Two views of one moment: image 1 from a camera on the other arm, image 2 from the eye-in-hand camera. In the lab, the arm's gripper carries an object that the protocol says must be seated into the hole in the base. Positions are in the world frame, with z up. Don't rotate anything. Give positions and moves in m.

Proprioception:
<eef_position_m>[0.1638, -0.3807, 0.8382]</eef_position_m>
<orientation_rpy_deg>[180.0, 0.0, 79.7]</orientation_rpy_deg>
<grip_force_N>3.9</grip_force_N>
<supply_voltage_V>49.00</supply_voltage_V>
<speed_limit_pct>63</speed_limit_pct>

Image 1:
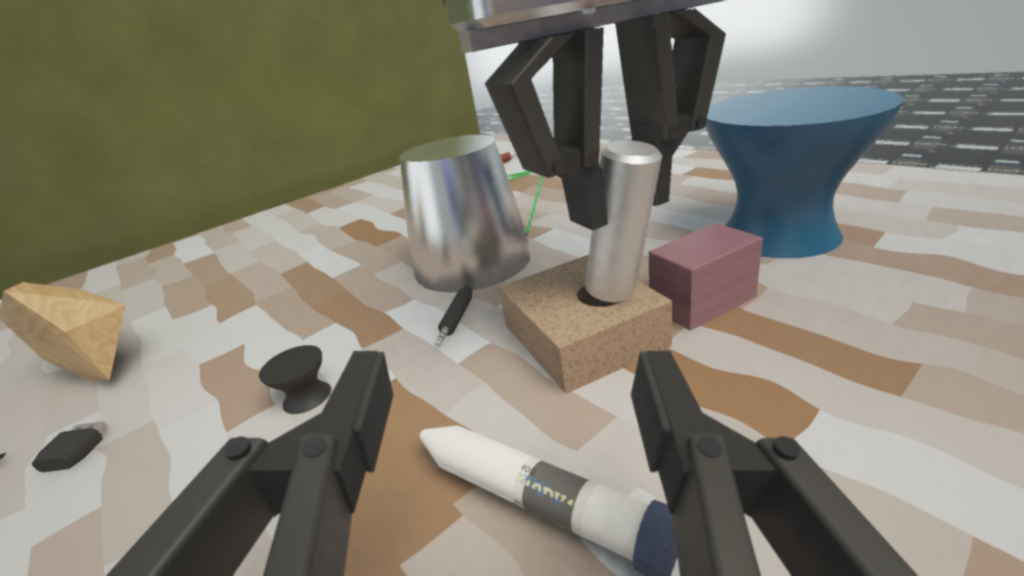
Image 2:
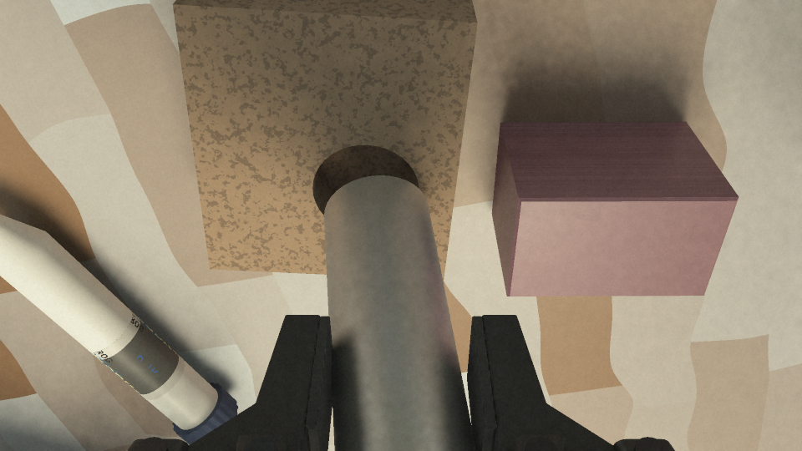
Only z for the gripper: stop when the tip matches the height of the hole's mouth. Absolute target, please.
[0.1638, -0.3807, 0.8362]
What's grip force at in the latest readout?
3.9 N
